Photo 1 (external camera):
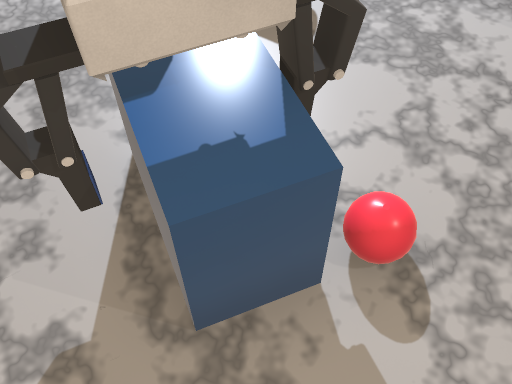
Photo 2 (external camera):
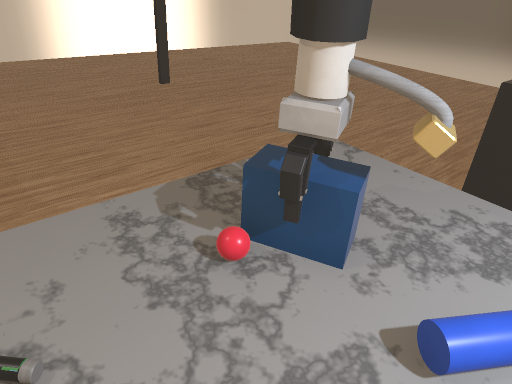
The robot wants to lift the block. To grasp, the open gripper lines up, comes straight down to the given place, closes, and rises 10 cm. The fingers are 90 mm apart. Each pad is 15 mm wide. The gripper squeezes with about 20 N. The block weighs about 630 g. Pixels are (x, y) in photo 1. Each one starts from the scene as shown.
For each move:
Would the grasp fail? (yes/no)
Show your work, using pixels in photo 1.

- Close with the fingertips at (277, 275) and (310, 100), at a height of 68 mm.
Way in: clear.
The fingers overlap it by 23 mm from their tips.
They meet a corner or a slope.
That's too steep for friction to hold.
Answer: yes

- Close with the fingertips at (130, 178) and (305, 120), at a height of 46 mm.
Way in: clear.
The fingers overlap it by 45 mm from their tips.
Width at the pads: 65 mm
Once gripped, the pads press on it head-on.
Weight: about 630 g
Center of mass: (212, 158), 4 mm horizontally from the middle of where it's gripped
The pads can hold that.
Answer: no

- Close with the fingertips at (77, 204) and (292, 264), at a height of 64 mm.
Way in: clear.
The fingers overlap it by 27 mm from their tips.
They meet a corner or a slope.
That's too steep for friction to hold.
Answer: yes

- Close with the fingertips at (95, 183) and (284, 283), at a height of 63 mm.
Way in: clear.
The fingers overlap it by 28 mm from their tips.
They meet a corner or a slope.
That's too steep for friction to hold.
Answer: yes

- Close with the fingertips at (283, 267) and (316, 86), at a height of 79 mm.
Way in: clear.
The fingers overlap it by 12 mm from their tips.
They meet a corner or a slope.
That's too steep for friction to hold.
Answer: yes

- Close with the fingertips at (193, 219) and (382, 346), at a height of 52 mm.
Way in: a finger hits the block at (168, 174).
Answer: yes

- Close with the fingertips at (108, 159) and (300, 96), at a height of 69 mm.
Way in: clear.
The fingers overlap it by 23 mm from their tips.
Width at the pads: 64 mm
Once gripped, the pads press on it head-on.
Weight: about 630 g
Center of mass: (212, 158), 1 mm horizontally from the middle of where it's gripped
The pads can hold that.
Answer: no

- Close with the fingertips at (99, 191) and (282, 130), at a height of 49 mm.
Way in: clear.
The fingers overlap it by 42 mm from their tips.
Width at the pads: 64 mm
Once gripped, the pads press on it head-on.
Weight: about 630 g
Center of mass: (212, 158), 1 mm horizontally from the middle of where it's gripped
The pads can hold that.
Answer: no
